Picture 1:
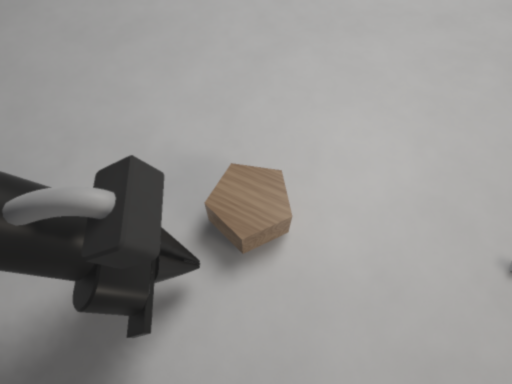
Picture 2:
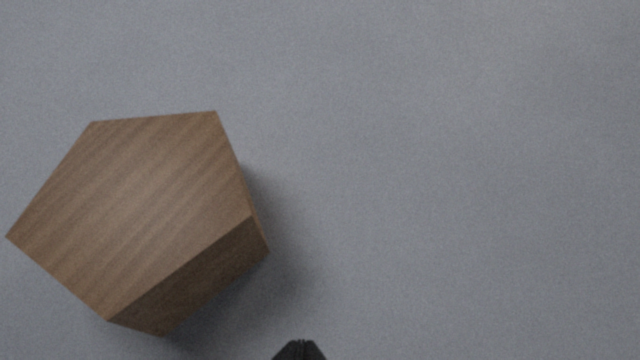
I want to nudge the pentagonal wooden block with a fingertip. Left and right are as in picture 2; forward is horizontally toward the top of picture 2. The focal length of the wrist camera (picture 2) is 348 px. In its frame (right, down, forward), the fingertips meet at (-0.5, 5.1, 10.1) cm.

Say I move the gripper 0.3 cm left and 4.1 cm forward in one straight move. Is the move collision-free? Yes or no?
Yes

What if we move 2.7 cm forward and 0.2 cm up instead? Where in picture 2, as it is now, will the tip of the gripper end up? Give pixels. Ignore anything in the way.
(304, 261)

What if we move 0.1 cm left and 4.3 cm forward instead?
(301, 220)

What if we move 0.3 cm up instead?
(301, 354)

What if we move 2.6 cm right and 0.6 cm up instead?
(396, 353)
